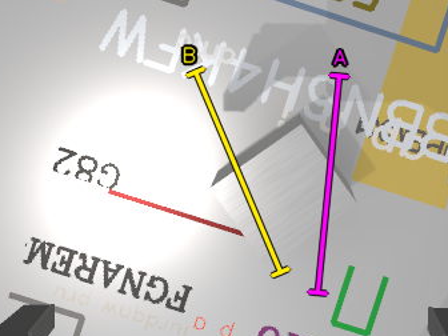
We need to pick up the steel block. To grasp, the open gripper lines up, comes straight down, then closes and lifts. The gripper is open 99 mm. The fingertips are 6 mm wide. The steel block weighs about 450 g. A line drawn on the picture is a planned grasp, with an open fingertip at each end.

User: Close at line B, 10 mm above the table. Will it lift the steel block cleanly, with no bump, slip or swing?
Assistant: Yes
